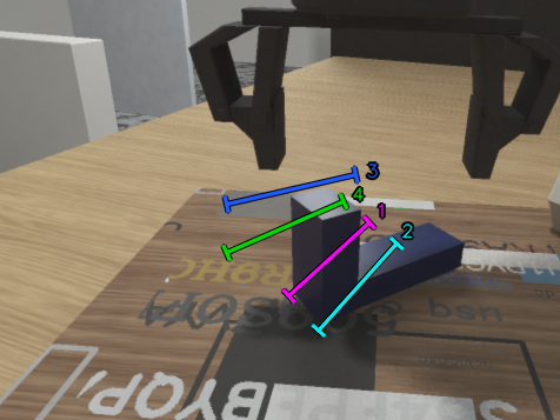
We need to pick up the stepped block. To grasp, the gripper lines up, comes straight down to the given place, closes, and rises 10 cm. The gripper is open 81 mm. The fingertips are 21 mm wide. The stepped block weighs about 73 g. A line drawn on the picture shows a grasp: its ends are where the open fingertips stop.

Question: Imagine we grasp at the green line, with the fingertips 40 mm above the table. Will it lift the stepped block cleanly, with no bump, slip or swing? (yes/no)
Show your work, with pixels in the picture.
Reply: Open fingertips: [226, 252] and [343, 201]
Way in: clear.
The fingers overlap it by 19 mm from their tips.
Width at the pads: 21 mm
Once gripped, the pads press on it about 5° from head-on.
Weight: about 73 g
Center of mass: [363, 257], 30 mm horizontally from the middle of where it's gripped
The pads can hold that.
Answer: yes
